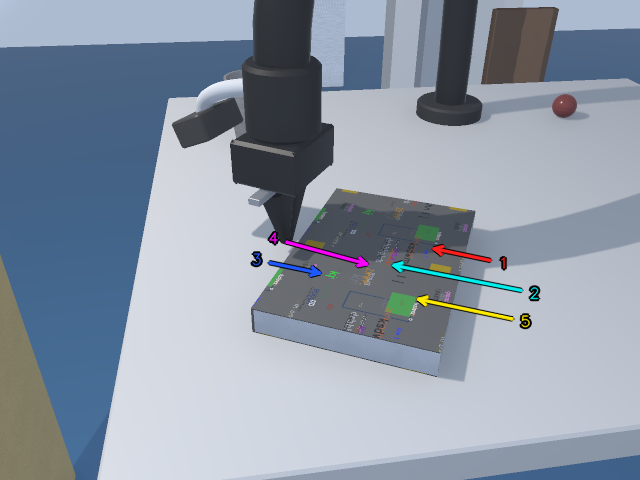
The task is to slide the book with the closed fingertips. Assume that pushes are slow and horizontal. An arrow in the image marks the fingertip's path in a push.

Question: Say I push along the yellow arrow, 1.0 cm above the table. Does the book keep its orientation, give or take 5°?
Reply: No
